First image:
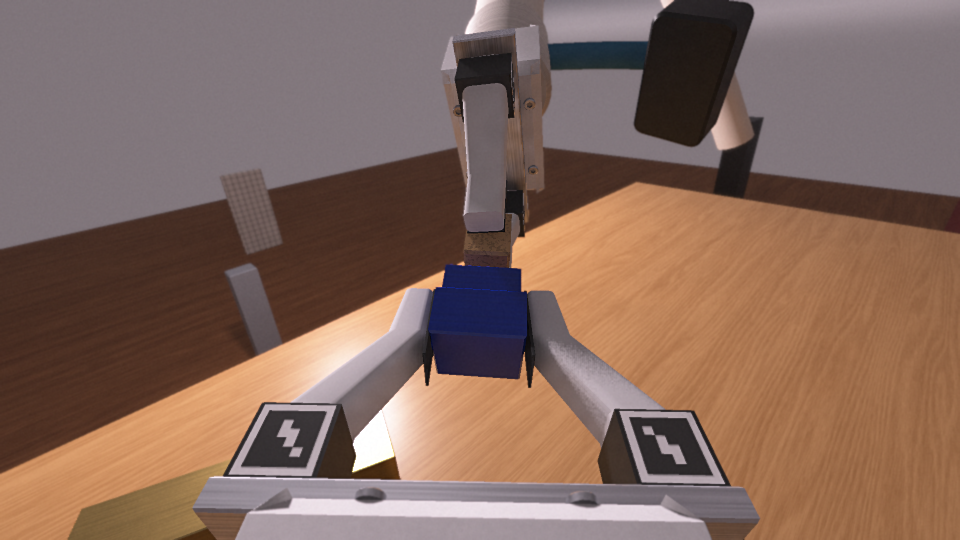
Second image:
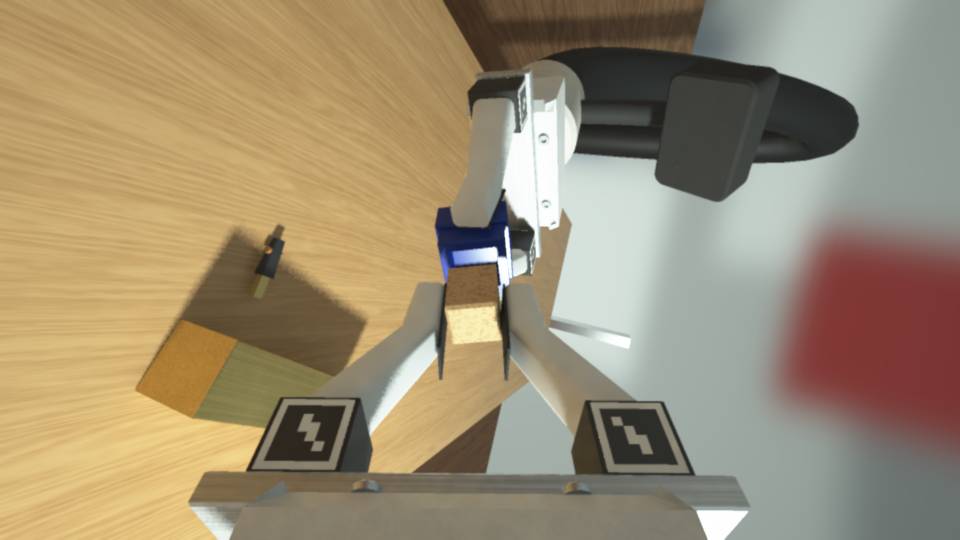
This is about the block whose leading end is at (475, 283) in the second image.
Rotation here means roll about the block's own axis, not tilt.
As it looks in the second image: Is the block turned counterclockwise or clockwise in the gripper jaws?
Counterclockwise
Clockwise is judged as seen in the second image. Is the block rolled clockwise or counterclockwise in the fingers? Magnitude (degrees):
8.0° counterclockwise
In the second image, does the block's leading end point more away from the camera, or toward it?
Away
